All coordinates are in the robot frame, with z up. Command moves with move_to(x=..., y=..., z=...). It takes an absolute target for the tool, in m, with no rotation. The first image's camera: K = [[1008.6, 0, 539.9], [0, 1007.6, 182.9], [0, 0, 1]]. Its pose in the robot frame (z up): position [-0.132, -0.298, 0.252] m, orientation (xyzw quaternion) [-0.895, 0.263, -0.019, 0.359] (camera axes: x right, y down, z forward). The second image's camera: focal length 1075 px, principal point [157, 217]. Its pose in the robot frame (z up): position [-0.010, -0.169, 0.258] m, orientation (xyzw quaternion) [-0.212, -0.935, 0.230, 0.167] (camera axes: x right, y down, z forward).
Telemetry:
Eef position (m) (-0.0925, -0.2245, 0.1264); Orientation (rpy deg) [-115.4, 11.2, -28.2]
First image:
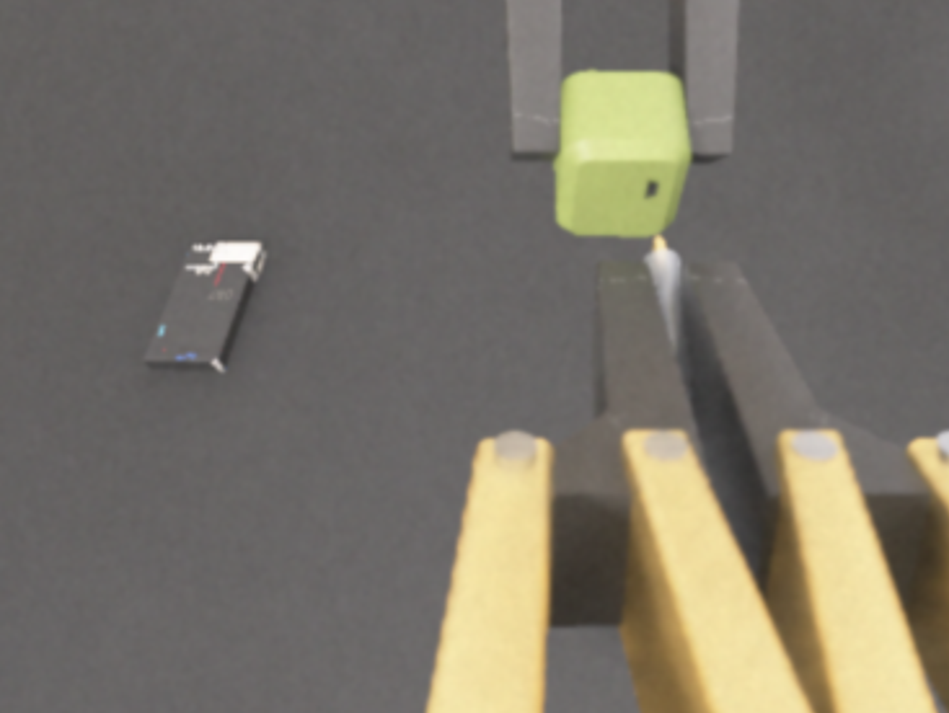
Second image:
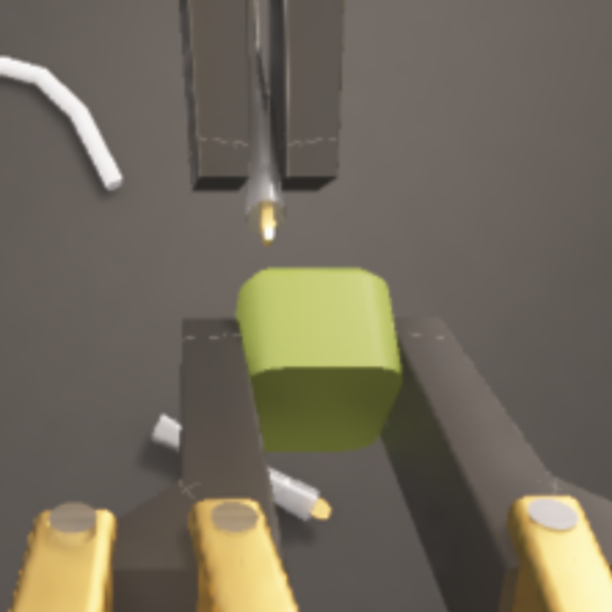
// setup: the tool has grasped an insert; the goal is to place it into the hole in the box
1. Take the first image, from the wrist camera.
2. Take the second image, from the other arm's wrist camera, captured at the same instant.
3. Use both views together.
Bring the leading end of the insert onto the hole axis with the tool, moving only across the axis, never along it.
move_to(x=-0.0926, y=-0.2245, z=0.1264)
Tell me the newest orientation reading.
[-115.4, 11.2, -28.2]
